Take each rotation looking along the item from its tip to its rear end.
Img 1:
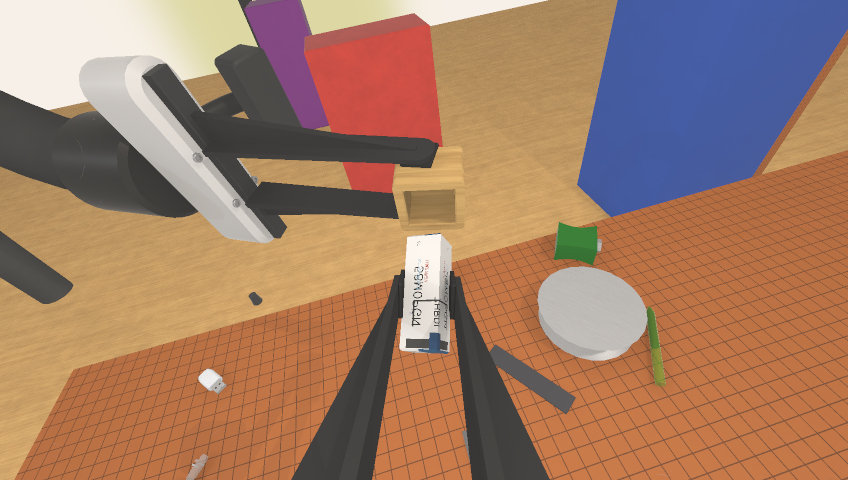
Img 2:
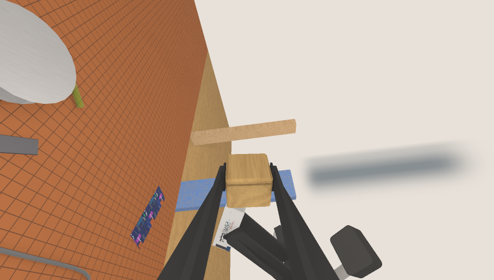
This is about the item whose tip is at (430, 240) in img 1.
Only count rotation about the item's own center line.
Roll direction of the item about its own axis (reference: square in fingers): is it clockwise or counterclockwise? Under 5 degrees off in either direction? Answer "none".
clockwise

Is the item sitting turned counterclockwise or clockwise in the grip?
clockwise

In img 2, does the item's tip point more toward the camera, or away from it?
toward
